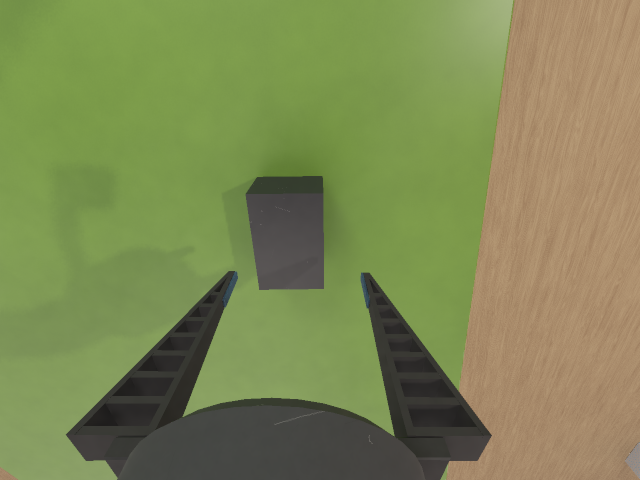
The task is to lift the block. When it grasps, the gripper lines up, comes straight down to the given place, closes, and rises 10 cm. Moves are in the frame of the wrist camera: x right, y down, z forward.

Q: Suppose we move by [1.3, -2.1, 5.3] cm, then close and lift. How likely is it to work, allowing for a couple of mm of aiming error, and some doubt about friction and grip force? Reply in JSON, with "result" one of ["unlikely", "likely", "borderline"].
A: {"result": "unlikely"}

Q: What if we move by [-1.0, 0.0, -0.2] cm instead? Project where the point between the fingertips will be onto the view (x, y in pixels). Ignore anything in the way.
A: [281, 276]

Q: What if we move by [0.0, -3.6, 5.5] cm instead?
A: [304, 221]

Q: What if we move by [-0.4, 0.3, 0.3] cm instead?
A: [293, 279]

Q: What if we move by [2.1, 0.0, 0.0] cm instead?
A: [334, 275]
